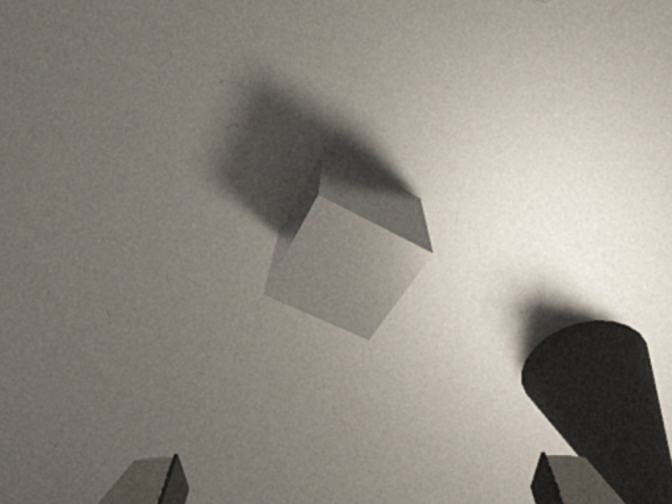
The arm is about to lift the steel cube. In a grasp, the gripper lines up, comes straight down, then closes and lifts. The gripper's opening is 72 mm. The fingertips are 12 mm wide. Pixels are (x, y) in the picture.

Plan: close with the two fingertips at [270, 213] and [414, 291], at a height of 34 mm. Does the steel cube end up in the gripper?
Yes.
